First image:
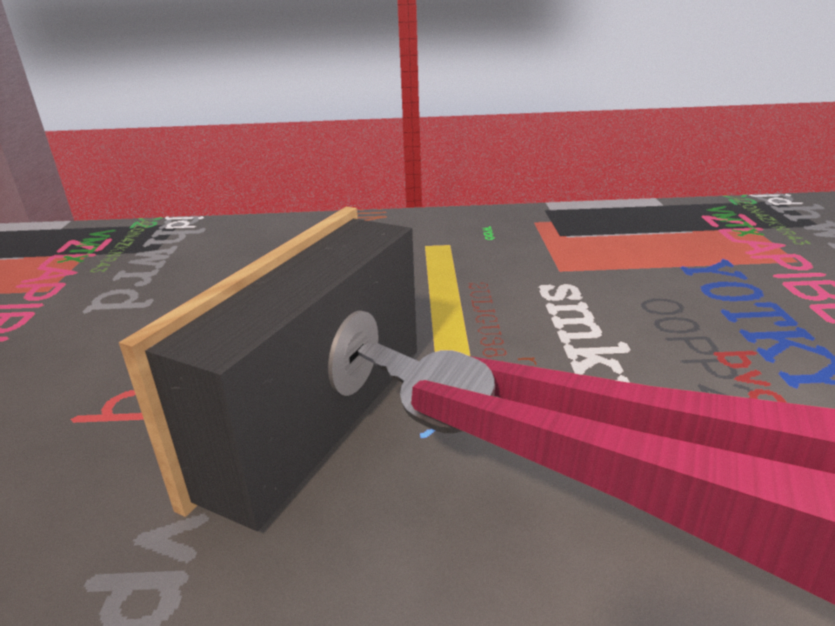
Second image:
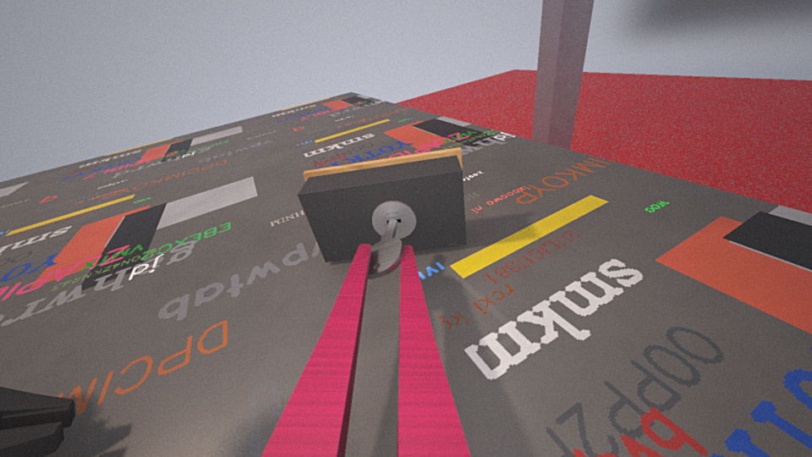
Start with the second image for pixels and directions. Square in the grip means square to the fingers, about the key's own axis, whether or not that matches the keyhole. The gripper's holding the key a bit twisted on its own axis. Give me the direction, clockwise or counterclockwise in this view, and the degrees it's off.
Counterclockwise, 31°

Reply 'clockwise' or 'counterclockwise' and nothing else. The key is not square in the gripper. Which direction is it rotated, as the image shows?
counterclockwise

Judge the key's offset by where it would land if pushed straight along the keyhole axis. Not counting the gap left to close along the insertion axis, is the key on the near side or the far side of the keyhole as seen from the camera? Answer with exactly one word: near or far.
near

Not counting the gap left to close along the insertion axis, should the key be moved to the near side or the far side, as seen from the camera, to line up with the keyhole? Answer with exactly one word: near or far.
far

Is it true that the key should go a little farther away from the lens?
Yes

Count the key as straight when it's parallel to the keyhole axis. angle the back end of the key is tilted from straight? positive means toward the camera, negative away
-6°

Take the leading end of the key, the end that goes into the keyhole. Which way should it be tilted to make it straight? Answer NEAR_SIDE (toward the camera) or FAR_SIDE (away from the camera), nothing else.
FAR_SIDE

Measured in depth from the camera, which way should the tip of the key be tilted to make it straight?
Away from the camera

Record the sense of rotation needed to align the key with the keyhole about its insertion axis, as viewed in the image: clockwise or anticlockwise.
clockwise

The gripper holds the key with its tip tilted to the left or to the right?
The tip is tilted to the right.

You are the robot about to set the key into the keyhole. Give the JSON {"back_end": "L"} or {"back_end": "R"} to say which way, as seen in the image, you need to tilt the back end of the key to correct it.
{"back_end": "R"}

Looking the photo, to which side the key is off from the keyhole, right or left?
Left

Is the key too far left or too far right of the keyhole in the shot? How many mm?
Left, 1.1 mm

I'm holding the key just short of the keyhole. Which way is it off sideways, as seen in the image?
Left.
